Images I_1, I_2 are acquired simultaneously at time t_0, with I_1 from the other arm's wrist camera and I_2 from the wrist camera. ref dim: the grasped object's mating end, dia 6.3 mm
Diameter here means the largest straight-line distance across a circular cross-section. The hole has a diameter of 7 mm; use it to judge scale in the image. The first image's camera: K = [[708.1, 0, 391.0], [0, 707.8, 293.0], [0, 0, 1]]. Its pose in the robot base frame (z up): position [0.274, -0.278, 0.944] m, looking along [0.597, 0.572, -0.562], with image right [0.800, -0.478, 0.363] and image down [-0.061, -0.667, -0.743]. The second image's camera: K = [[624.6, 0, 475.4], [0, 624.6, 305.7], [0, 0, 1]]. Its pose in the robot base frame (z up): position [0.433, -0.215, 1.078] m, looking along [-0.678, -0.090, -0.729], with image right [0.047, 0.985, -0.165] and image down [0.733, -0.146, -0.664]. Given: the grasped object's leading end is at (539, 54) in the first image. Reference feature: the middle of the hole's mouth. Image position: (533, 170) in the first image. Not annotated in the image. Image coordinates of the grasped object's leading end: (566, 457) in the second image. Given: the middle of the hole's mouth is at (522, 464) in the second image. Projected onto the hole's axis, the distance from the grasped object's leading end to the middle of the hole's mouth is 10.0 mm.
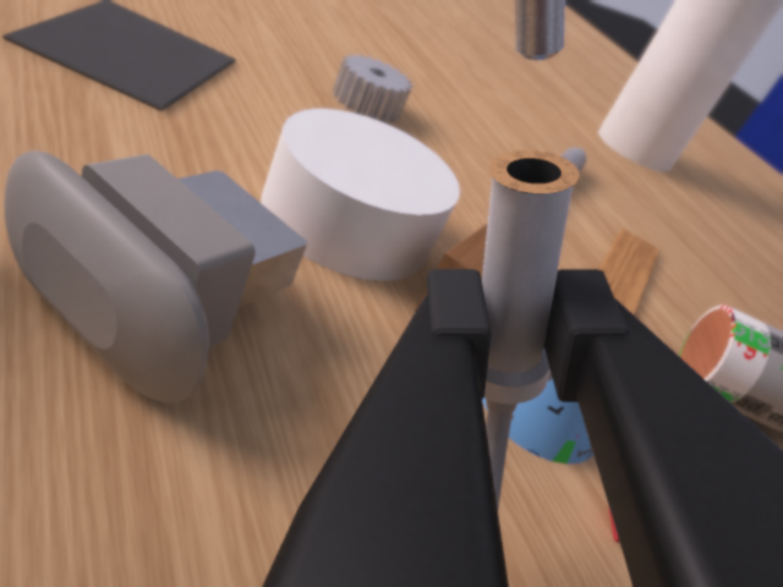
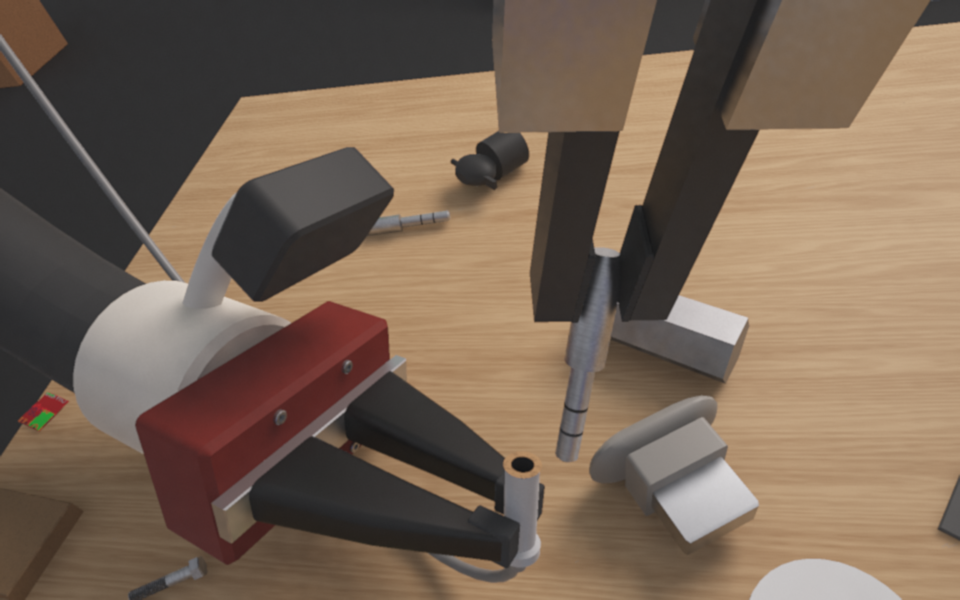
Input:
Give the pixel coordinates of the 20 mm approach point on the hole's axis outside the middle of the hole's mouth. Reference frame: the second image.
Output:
(524, 410)
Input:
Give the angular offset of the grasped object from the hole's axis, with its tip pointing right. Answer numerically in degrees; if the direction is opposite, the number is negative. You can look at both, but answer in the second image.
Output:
-5
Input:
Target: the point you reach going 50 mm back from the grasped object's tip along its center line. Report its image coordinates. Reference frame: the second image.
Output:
(598, 289)
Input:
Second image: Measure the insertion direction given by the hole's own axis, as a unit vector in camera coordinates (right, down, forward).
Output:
[0.01, 0.88, 0.47]
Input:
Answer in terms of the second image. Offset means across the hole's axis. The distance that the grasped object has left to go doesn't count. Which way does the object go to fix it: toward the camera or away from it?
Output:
Away from the camera, 6.6 mm.
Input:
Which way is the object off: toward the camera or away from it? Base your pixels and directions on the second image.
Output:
Toward the camera, 6.6 mm.
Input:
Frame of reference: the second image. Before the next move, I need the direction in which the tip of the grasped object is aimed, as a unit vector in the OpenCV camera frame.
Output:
[-0.10, 0.91, 0.40]
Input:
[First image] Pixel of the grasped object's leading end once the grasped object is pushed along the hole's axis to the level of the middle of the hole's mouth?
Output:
(530, 124)
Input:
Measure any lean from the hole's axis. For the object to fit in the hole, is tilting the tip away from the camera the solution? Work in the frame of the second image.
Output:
Yes
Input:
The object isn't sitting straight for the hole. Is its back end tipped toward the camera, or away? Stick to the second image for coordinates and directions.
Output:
Away
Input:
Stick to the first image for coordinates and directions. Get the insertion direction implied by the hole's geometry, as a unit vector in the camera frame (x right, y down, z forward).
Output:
[0.00, 0.78, 0.62]
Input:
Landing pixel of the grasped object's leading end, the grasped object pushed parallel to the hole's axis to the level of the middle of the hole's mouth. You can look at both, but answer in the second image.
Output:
(563, 484)
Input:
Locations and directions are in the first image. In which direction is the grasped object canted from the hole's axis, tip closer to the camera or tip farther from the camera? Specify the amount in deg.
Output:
Closer, 1°
